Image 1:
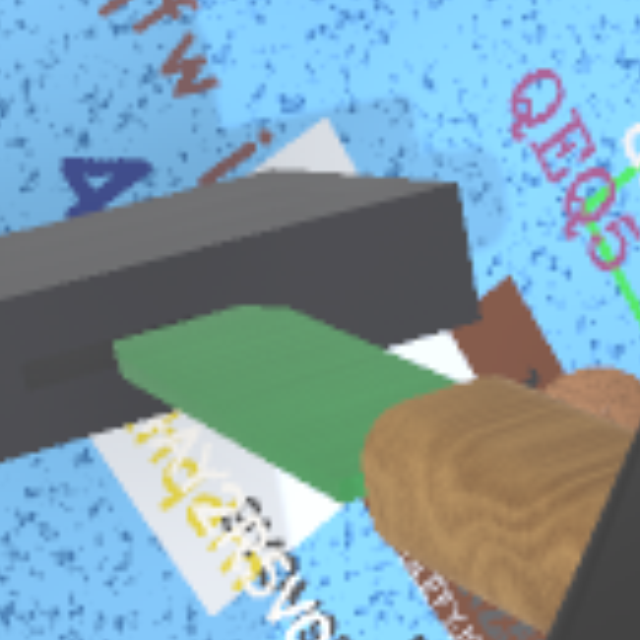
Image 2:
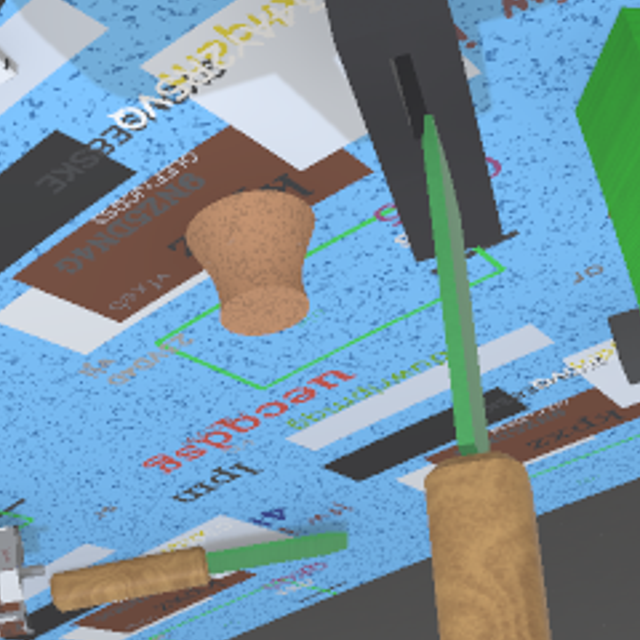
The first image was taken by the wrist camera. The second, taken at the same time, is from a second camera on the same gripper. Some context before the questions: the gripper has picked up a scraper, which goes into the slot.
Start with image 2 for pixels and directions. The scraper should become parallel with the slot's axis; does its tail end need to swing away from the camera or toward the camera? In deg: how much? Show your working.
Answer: If it were straight, the scraper would be seen about 52° from end-on
It's seen about 51° from end-on
Its tail end leans 52 - 51 = 1° toward the camera, so its tip points away from the camera
Answer: 1° away

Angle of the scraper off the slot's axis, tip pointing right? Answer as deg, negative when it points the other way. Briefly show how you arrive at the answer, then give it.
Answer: Tip at [437, 145]
50 mm back along its center line: [469, 402]
If it were straight, that would be at [503, 398]
The difference has a component of 34.2 px left
At about 6.71 px/mm, that's 34.2 / 6.71 = 5.1 mm
Its tail end leans asin(5.1 / 50) = 6° that way, so its tip points right
Answer: 6

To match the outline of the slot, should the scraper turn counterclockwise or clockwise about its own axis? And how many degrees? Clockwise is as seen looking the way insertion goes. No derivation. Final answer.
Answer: 1° clockwise

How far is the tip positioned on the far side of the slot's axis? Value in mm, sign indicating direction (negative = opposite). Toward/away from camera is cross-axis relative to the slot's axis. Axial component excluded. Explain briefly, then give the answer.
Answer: Image 2: tip at [437, 145], slot at [412, 98]
Image 1: tip at [179, 328], slot at [111, 353]
Let g be the gap along the axis, d the offset away from image 2's camera, and s the offset to the right in image 2
s ≈ 2.0 mm
In image 2 it looks 8.9 mm out along the axis: 0.76 g + 0.65 d = 8.9
In image 1 it looks 6.9 mm out along the axis: 0.38 g + 0.81 d - 0.44 s = 6.9
Solving: g = 5.8 mm, d = 6.9 mm
Answer: 6.9
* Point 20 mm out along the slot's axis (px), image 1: [176, 372]
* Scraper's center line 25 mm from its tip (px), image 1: [270, 374]
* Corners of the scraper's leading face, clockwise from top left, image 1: [113, 341], [243, 305], [244, 314], [114, 351]
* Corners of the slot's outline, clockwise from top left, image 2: [388, 58], [409, 53], [434, 135], [414, 140]
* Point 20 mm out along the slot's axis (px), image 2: [436, 189]
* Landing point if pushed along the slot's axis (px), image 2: [430, 120]
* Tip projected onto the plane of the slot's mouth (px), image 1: [160, 323]

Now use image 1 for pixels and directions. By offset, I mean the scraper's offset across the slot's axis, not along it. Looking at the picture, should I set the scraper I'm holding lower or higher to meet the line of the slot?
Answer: lower

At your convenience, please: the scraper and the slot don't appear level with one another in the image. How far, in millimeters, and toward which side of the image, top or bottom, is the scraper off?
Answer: Toward the top, 5.0 mm
